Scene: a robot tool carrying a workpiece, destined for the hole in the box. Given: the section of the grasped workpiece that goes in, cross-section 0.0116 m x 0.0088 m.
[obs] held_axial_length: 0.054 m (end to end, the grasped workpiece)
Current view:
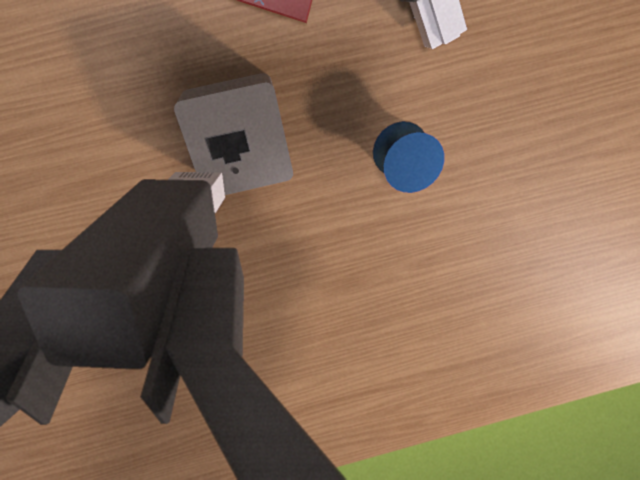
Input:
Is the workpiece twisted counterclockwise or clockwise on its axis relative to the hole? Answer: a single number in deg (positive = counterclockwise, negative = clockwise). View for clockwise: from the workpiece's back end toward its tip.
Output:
-10

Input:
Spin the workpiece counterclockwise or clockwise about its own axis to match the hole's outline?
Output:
counterclockwise

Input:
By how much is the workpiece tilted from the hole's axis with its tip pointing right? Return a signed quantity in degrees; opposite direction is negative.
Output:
12

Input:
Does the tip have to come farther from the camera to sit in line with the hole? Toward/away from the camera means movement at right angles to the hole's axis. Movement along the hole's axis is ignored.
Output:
no

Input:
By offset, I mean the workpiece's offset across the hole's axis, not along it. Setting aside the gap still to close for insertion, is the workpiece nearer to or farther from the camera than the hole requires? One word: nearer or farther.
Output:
farther
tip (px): [200, 184]
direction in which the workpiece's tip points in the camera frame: [0.06, -0.49, 0.87]
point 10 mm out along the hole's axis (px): [227, 155]
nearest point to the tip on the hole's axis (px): [225, 177]
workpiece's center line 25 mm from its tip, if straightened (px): [190, 232]
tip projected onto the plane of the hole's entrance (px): [208, 150]
